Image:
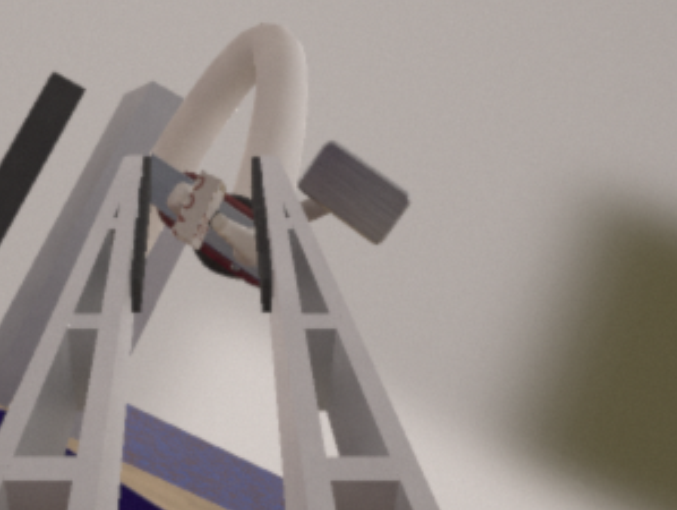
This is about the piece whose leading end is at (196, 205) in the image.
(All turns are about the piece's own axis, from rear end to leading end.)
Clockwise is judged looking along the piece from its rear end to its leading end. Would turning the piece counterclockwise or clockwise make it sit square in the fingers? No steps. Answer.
counterclockwise

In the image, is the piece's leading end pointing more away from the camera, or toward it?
toward

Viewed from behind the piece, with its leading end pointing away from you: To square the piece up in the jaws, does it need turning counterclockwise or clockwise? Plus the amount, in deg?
counterclockwise, 9°
